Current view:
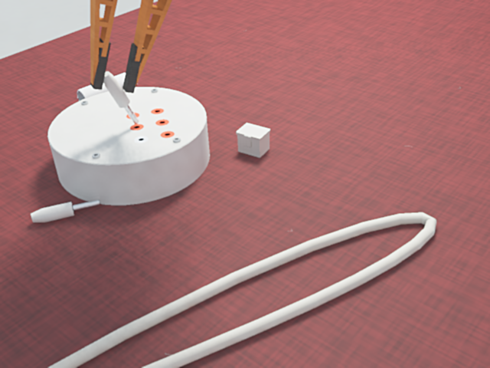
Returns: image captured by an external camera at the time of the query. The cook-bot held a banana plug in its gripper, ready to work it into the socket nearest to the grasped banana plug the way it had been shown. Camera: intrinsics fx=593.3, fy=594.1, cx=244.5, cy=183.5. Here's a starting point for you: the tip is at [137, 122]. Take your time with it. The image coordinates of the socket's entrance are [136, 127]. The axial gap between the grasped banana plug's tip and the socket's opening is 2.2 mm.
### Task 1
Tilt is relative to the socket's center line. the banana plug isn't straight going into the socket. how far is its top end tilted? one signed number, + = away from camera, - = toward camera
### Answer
-5.6°
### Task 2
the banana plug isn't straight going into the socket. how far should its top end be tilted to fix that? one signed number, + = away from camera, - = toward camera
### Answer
+5.6°
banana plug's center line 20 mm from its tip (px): [123, 101]
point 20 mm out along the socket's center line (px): [132, 101]
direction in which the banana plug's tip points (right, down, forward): [0.36, 0.66, 0.66]
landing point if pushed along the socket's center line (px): [137, 125]
